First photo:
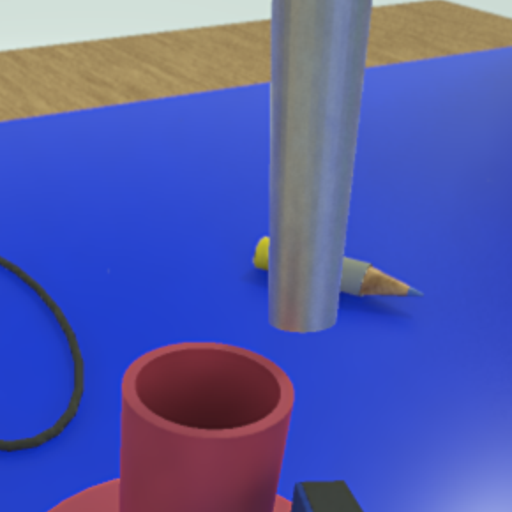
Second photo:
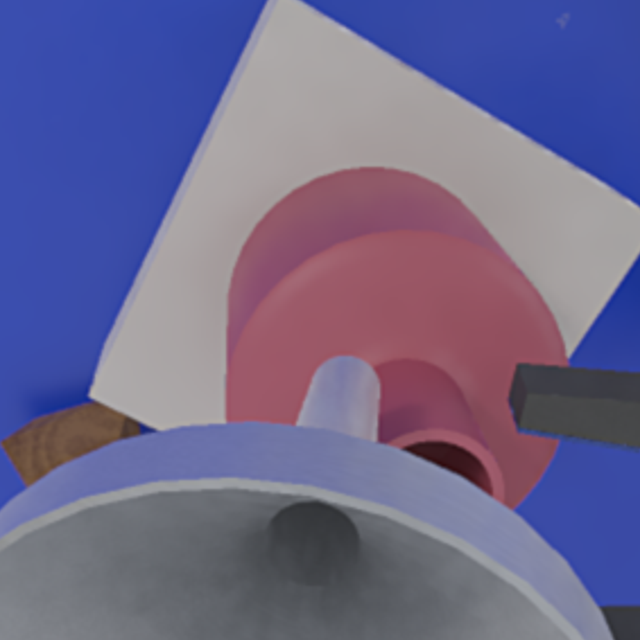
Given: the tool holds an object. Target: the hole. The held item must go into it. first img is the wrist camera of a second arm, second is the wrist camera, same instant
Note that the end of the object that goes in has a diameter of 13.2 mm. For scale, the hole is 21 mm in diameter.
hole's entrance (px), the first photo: (207, 386)
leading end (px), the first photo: (301, 319)
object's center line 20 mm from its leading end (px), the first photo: (309, 190)
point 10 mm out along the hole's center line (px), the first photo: (213, 325)
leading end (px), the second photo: (345, 388)
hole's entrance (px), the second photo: (428, 500)
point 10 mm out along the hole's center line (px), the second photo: (437, 527)
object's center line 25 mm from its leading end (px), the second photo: (330, 457)
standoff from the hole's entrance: 1 mm
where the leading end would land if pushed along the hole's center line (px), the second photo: (345, 386)
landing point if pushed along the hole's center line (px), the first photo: (300, 325)
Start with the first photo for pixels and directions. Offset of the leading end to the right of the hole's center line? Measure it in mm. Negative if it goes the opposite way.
13
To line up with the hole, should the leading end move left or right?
left
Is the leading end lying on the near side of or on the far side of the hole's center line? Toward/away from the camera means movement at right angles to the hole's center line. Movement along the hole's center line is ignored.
far side
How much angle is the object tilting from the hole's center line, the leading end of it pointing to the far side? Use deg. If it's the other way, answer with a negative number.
-7.4
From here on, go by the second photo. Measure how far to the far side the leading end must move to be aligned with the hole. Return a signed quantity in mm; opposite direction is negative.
23
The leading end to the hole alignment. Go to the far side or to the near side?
far side
